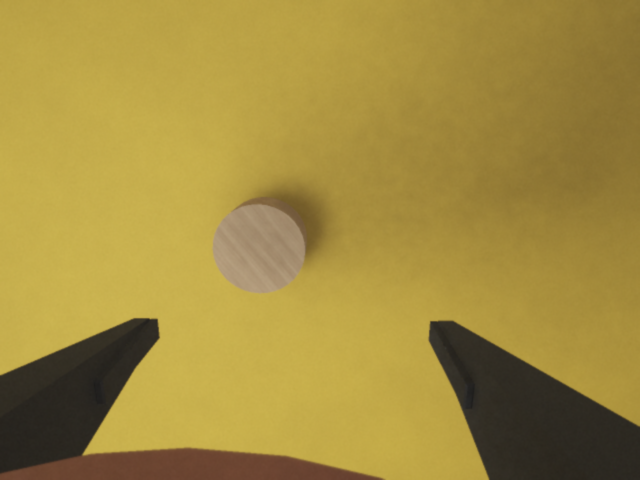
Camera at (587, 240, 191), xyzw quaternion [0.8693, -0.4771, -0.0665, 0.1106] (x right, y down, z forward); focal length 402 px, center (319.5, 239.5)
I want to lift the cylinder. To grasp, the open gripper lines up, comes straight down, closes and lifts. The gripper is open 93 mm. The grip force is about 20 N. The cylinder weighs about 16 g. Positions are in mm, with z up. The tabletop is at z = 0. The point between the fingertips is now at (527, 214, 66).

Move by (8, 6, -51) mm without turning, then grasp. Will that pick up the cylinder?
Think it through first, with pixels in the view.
Open fingertips: (199, 257) and (401, 258)
Their height above the table: 15 mm
Way in: clear.
The fingers overlap it by 6 mm from their tips.
Width at the pads: 40 mm
Once gripped, the pads press on it about 10° from head-on.
Weight: about 16 g
Center of mass: (262, 243), 5 mm horizontally from the middle of where it's gripped
The pads can hold that.
Answer: Yes.

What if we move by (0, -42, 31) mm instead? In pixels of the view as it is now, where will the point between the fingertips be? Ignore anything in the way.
(412, 454)

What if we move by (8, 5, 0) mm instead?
(292, 302)

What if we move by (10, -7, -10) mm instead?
(325, 303)

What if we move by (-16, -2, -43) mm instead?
(286, 315)
